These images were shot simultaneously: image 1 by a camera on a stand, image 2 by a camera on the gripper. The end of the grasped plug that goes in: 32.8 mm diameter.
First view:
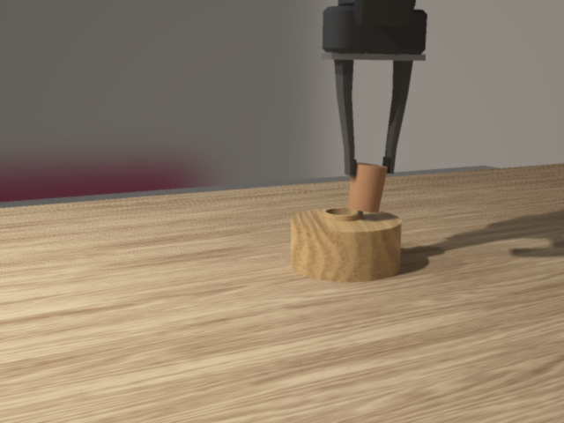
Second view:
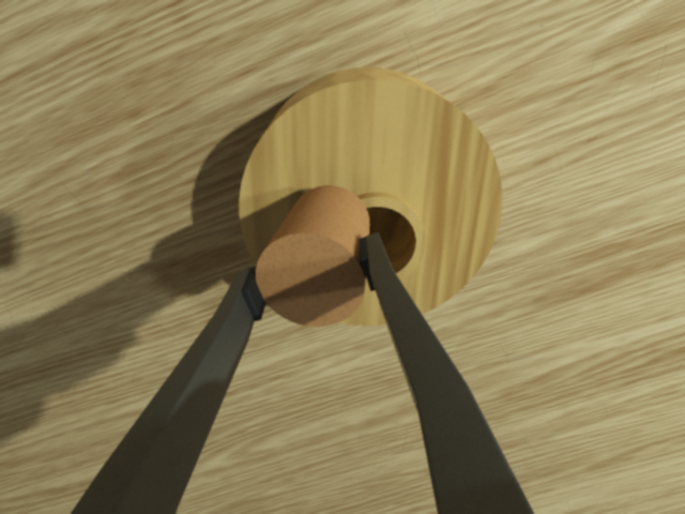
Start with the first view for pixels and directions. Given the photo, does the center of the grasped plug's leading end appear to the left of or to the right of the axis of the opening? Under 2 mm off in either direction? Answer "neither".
right

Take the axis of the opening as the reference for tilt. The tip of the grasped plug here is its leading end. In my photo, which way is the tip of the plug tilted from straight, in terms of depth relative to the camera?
Toward the camera

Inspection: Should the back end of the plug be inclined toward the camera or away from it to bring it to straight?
The back end should be inclined 4.0° toward the camera.

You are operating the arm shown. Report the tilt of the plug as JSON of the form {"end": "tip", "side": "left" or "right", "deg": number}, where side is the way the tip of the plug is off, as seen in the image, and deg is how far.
{"end": "tip", "side": "left", "deg": 7.1}

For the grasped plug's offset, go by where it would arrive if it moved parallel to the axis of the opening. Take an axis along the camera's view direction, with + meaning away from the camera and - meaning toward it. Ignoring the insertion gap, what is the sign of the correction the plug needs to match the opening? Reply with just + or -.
+
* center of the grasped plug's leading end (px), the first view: [363, 209]
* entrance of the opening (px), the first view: [342, 211]
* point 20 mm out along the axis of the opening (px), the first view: [342, 191]
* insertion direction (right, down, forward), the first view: [0.00, 0.98, 0.20]
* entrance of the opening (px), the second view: [375, 244]
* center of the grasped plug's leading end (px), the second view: [330, 222]
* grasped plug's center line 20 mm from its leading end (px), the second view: [322, 246]
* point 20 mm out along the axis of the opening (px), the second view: [379, 267]
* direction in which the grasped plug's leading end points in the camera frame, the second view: [0.13, -0.50, 0.86]
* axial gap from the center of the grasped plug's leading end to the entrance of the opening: 4.6 mm
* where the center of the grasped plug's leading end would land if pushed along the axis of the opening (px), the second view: [330, 217]
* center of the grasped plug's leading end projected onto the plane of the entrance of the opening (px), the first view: [362, 213]

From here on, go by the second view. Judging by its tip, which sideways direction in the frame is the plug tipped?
Right

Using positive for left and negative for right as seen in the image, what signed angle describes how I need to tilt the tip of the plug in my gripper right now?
7.9°
